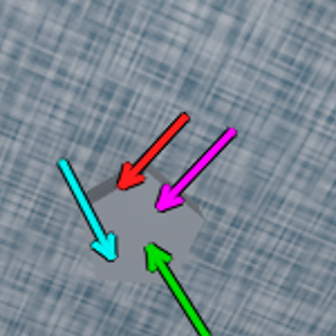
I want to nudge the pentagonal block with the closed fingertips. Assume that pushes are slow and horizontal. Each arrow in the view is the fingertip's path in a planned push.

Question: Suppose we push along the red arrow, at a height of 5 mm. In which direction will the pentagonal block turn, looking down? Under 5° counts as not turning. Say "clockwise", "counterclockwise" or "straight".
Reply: counterclockwise
